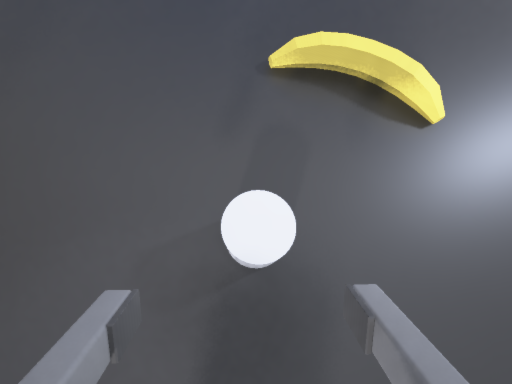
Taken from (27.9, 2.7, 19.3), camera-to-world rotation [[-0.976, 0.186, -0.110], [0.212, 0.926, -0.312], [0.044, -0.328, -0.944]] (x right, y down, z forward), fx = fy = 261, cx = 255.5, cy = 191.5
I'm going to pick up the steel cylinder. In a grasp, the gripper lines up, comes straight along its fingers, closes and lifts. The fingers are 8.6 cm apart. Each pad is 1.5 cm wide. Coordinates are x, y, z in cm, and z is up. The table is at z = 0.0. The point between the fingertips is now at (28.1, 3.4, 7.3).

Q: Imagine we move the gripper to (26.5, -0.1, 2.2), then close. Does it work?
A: Yes

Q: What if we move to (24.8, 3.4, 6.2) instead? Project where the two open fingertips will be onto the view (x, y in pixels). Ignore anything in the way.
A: (220, 286) and (398, 282)

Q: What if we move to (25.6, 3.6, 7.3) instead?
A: (199, 294) and (395, 289)
